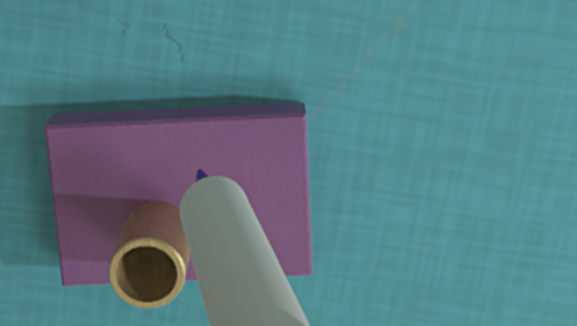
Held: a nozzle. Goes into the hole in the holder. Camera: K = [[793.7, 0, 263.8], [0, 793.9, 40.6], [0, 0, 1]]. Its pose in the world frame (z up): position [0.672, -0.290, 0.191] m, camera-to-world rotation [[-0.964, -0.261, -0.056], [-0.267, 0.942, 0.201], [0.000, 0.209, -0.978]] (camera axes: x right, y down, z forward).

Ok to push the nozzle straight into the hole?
Not yet. Swing the nozzle's rear end 12 degrees left and 3 degrees away from the camera, pivoting on its tip. Shift the nozzle 6 mm left and 27 mm away from the camera. Then slide it straight in.
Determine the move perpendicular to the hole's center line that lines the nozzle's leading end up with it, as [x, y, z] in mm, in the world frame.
[5.3, 26.8, 0.0]
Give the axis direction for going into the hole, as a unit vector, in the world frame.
[0.00, 0.00, -1.00]
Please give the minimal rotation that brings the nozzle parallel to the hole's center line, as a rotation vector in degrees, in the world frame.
[-4, 12, 0]
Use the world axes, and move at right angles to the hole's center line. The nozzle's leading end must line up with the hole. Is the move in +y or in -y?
+y
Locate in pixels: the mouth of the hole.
(146, 274)
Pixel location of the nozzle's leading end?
(199, 172)
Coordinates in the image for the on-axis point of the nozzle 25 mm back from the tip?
(218, 221)
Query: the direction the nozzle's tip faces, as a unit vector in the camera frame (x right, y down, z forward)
[-0.21, -0.20, 0.96]
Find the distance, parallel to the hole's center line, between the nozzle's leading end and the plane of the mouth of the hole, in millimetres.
2 mm
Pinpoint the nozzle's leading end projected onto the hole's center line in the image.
(145, 278)
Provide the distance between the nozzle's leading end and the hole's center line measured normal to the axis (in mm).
27
